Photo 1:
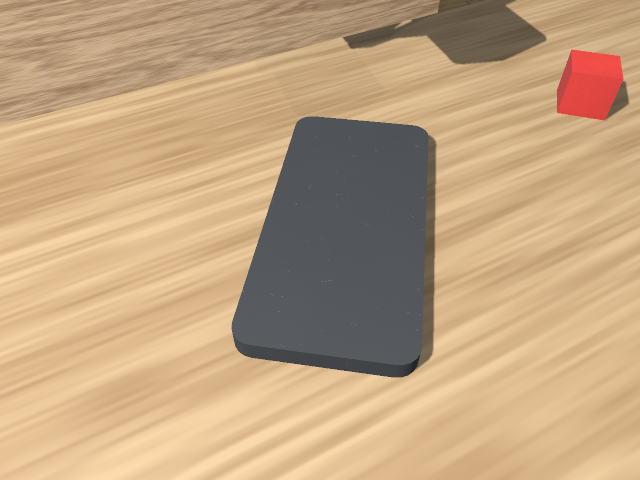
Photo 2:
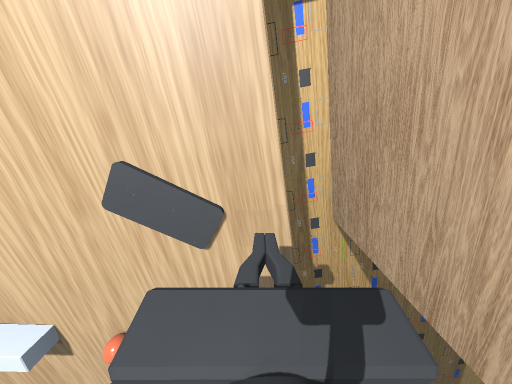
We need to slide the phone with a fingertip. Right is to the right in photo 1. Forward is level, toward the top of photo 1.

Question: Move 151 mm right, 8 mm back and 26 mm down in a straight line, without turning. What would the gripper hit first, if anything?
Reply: Nothing
